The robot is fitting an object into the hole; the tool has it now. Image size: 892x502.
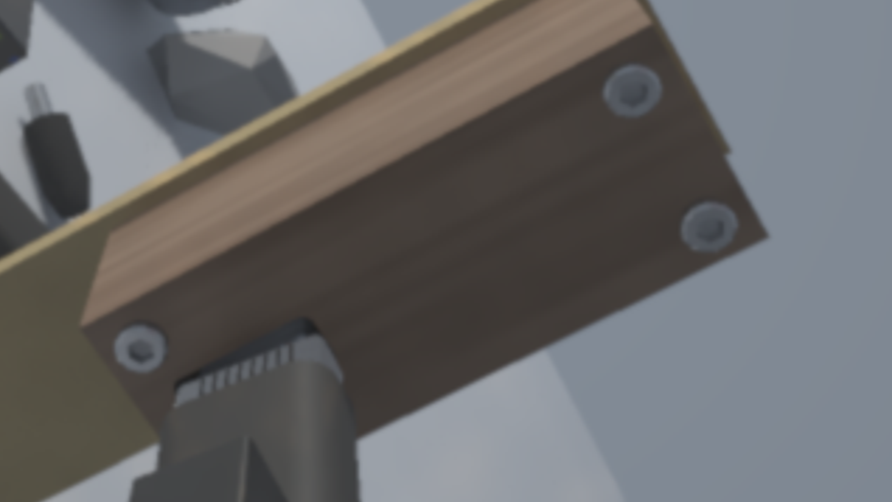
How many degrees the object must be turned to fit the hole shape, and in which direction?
7° counterclockwise
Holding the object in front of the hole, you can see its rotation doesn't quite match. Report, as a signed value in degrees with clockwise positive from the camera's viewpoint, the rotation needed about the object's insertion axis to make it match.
-7 degrees
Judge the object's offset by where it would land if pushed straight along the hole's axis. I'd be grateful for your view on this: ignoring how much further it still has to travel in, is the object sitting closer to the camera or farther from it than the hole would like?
closer
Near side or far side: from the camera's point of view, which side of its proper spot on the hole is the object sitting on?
Near side
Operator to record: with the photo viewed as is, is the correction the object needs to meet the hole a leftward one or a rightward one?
Leftward
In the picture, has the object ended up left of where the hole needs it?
No
